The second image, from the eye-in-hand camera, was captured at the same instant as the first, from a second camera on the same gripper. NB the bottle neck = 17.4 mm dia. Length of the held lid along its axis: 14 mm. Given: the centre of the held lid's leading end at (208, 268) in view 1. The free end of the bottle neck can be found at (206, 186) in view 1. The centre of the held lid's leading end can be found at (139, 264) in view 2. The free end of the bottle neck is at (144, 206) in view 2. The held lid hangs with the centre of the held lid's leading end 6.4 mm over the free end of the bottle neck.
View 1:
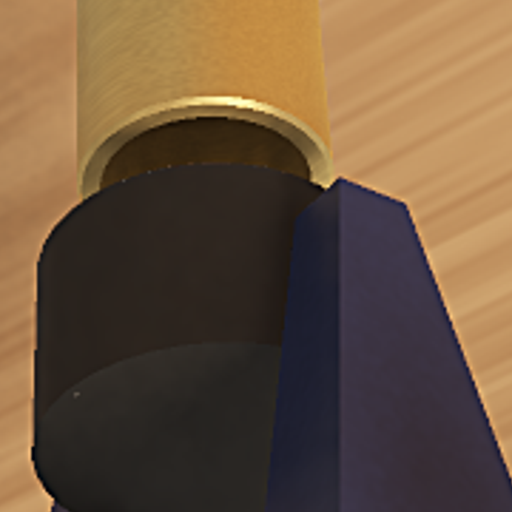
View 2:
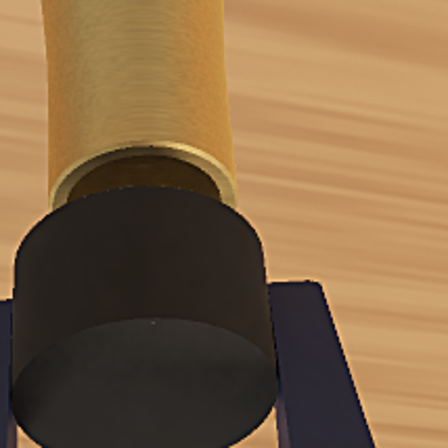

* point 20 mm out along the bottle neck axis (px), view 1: (217, 439)
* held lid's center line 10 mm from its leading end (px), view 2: (144, 359)
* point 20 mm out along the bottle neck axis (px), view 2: (154, 393)
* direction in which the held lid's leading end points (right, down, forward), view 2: [-0.10, -0.70, 0.71]
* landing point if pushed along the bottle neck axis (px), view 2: (137, 209)
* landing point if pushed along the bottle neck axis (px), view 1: (204, 193)

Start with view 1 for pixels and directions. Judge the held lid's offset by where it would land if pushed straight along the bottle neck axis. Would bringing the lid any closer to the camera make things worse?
No

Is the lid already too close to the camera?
No
